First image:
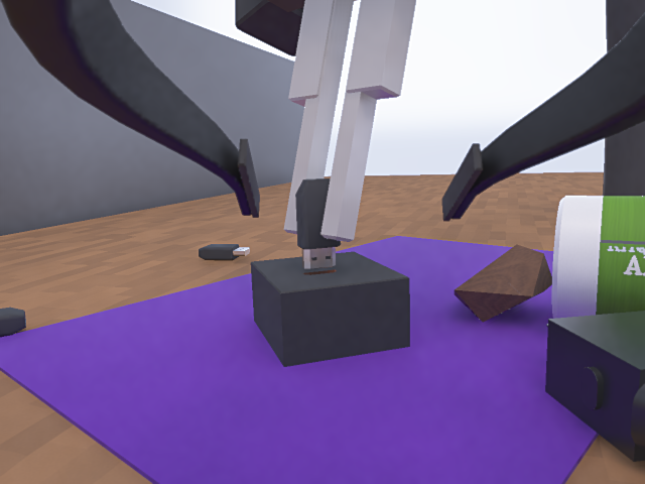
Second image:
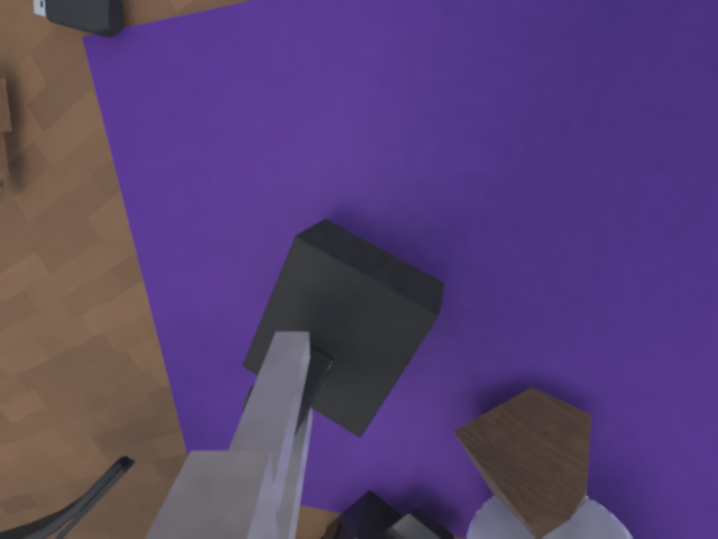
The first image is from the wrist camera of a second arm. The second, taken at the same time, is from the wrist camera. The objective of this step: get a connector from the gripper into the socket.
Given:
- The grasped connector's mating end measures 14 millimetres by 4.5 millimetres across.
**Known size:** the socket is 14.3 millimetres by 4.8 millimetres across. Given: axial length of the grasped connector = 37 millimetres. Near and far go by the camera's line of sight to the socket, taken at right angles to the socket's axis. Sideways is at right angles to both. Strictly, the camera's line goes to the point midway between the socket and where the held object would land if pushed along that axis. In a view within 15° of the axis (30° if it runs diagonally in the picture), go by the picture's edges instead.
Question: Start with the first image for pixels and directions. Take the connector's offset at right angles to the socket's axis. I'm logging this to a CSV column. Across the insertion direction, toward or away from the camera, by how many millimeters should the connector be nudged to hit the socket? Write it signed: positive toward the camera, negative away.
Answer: 1
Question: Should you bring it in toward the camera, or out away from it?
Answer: In toward the camera
